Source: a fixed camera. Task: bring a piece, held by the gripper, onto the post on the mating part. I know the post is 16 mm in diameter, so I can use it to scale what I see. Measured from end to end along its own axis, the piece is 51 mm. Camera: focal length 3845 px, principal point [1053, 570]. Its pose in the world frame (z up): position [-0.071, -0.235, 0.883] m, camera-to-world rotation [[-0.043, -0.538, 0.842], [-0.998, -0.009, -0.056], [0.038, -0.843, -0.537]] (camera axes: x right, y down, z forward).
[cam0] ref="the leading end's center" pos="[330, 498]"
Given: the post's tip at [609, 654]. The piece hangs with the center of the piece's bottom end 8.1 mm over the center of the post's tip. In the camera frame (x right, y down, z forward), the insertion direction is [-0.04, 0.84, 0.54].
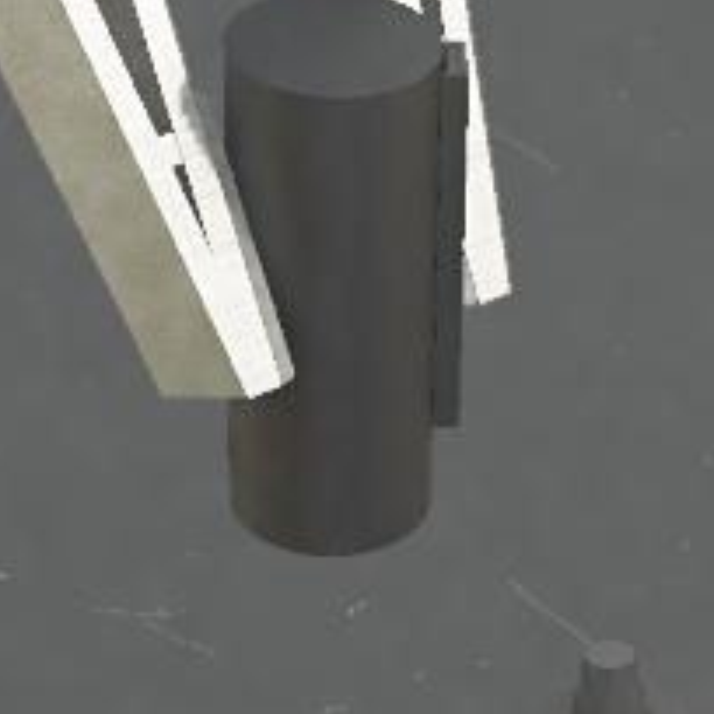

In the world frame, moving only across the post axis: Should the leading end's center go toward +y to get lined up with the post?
No
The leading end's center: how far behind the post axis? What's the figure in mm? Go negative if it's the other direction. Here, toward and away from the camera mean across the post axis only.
18.0
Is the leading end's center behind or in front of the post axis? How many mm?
Behind, 18.0 mm
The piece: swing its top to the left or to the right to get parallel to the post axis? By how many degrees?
Left, 4°
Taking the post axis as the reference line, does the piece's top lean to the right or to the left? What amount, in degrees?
Right, 4°
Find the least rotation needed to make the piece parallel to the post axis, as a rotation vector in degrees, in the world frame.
[-4, 5, 0]
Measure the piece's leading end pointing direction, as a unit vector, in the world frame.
[0.08, 0.08, -0.99]
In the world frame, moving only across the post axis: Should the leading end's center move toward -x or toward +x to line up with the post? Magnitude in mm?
-x, 15.0 mm
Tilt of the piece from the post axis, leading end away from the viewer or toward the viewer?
Away
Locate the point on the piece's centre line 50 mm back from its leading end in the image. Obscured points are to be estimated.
[333, 52]
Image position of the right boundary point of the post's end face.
[634, 652]
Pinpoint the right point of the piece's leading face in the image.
[431, 498]
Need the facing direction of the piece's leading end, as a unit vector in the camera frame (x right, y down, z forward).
[-0.12, 0.79, 0.60]
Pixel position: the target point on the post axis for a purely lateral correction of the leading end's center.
[607, 583]
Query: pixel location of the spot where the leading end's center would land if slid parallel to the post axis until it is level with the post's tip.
[335, 568]
